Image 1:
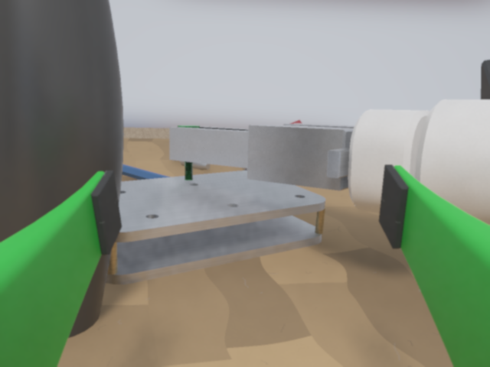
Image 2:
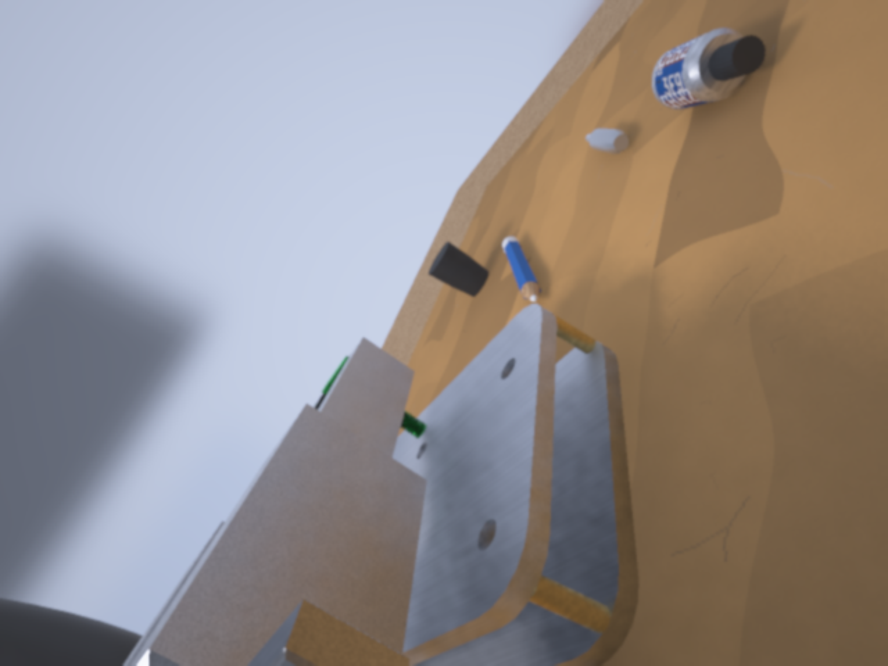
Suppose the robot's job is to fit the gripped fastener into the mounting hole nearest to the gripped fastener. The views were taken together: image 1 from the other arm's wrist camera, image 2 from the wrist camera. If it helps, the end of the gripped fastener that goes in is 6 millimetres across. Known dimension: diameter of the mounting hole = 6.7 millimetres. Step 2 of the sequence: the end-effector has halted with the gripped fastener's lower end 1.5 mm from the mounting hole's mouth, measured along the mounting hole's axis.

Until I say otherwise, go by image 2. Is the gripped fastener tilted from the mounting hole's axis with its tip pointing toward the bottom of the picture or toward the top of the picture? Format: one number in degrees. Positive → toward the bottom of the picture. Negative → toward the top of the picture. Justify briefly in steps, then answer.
Tip at (422, 431)
30 mm back along its center line: (348, 382)
If it were straight, that would be at (343, 390)
The difference has a component of 8.9 px toward the top of the picture
At about 3.09 px/mm, that's 8.9 / 3.09 = 2.9 mm
Its rear end leans asin(2.9 / 30) = 6° that way, so its tip points toward the bottom of the picture
=> 6
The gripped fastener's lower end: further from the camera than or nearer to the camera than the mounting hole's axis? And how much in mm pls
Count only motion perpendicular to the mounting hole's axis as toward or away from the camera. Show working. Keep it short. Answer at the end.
Image 2: tip at (422, 431), mounting hole at (422, 449)
Image 1: tip at (188, 179), mounting hole at (193, 184)
Let g be the gap along the axis, d the offset away from image 2's camera, and s the offset downward in image 2
s ≈ -5.3 mm
In image 2 it looks 2.7 mm out along the axis: 0.96 g + 0.29 d = 2.7
In image 1 it looks -3.5 mm across the axis (right is positive): -0.98 d - 0.19 s = -3.5
Solving: g = 1.4 mm, d = 4.6 mm
=> Further, 4.6 mm
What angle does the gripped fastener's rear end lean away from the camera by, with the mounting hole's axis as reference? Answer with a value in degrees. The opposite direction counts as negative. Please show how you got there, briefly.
If it were straight, the gripped fastener would be seen about 74° from end-on
It's seen about 77° from end-on
Its rear end leans 77 - 74 = 3° further from the camera, so its tip points nearer to the camera
=> 3
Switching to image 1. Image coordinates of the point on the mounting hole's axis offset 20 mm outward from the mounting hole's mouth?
(194, 154)
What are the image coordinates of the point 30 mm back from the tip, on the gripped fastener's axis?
(188, 134)
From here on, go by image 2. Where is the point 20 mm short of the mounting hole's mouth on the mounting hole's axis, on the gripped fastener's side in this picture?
(369, 422)
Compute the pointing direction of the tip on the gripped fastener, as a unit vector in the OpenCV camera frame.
[0.81, 0.57, 0.17]
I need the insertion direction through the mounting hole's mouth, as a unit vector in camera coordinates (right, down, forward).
[0.84, 0.49, 0.23]
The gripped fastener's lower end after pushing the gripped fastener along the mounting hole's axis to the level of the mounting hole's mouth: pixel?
(425, 433)
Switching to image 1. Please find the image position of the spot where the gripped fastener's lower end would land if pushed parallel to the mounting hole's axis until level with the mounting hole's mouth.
(188, 182)
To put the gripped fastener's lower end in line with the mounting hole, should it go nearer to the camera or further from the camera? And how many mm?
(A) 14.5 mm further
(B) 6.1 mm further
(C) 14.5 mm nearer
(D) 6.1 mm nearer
D
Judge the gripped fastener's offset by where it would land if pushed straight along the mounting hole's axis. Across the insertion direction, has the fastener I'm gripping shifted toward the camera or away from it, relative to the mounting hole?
It has shifted away from the camera.
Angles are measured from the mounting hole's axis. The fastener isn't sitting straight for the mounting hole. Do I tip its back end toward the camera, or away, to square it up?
Toward
